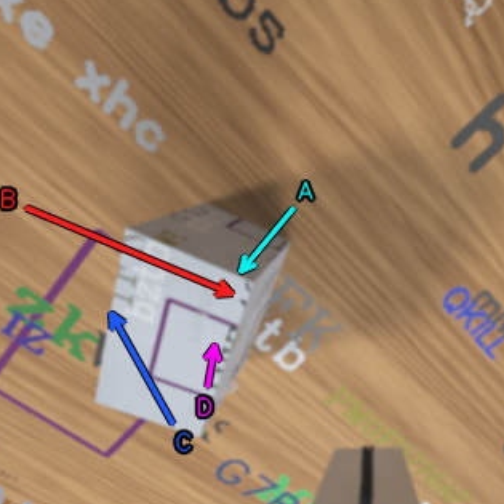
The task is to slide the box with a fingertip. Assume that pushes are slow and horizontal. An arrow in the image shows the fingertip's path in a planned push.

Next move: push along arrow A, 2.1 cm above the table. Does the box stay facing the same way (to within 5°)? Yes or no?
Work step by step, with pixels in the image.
The push goes from [292, 209] to [241, 271].
In the image, it goes mostly down.
The center of mass is at [202, 313]. Projected to the push's height, it's at [209, 307].
The push's line passes through the center of mass.
Pushing down, through the center of mass, slides it with almost no turn.
Answer: Yes
